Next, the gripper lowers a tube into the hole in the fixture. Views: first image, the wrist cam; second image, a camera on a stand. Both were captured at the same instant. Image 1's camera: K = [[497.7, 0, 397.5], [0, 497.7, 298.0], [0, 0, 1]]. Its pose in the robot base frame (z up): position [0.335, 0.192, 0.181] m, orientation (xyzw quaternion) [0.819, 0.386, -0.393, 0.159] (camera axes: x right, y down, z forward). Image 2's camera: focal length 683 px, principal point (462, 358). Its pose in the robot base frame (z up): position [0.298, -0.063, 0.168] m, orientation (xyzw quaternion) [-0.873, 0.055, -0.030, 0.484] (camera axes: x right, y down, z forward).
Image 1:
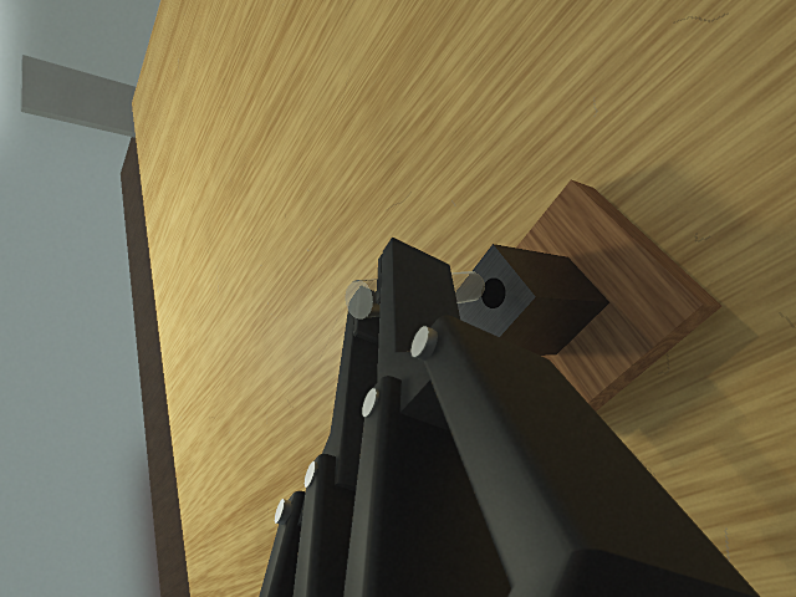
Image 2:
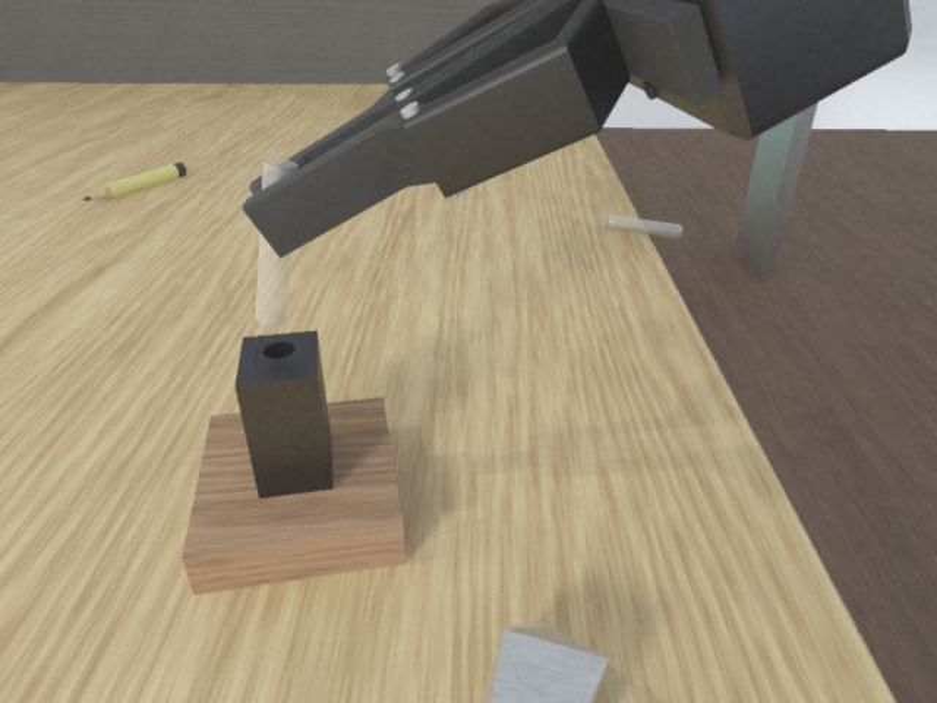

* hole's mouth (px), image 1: (493, 293)
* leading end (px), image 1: (472, 286)
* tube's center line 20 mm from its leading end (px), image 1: (431, 290)
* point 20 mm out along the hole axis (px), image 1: (447, 289)
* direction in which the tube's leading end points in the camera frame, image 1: [0.66, -0.08, 0.75]
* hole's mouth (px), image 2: (278, 350)
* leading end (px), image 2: (271, 319)
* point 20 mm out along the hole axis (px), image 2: (268, 291)
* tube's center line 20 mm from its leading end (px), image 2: (275, 257)
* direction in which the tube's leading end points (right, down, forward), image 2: [-0.19, 0.86, 0.47]
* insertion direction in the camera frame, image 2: [0.00, 0.85, 0.53]
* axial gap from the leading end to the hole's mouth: 9.9 mm
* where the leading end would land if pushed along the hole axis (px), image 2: (276, 348)
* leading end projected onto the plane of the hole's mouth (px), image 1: (494, 288)
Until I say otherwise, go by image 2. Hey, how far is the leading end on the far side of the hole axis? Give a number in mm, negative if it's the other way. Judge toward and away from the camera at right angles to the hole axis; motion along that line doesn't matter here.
+1.5
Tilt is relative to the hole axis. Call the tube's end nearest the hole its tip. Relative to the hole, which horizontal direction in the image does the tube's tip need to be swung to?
Right
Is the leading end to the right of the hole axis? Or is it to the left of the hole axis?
left
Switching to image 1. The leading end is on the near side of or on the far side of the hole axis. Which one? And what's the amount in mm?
0.3 mm to the near side
